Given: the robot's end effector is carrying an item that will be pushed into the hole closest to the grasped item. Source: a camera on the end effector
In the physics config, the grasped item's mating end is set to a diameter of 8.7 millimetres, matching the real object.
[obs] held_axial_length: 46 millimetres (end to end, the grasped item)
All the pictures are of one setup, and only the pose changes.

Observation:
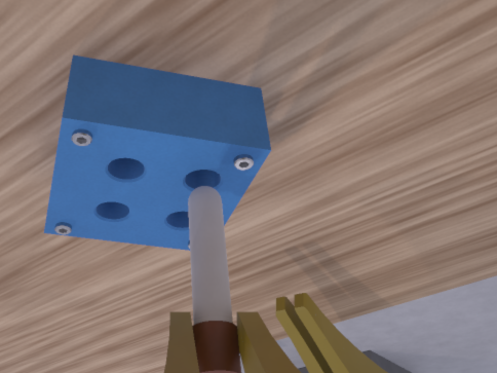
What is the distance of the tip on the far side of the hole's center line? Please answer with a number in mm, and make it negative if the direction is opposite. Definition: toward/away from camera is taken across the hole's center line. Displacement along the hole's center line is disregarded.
-2.5

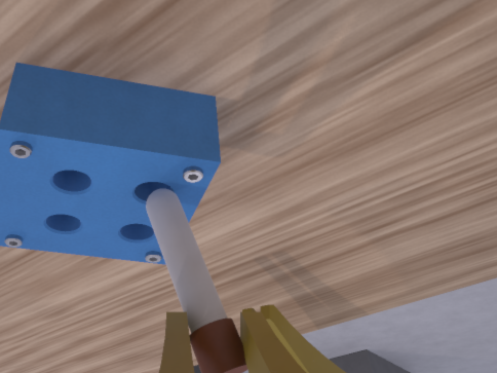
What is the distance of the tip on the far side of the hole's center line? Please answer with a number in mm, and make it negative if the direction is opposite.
-1.7

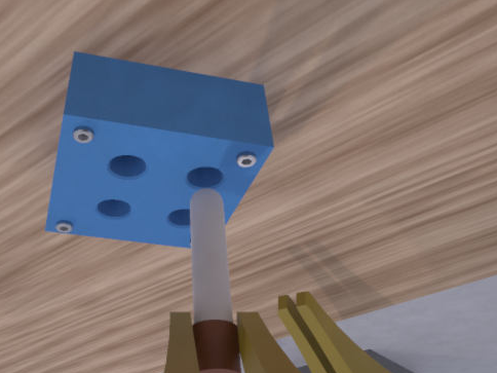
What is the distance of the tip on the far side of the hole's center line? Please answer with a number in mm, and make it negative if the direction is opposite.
0.0
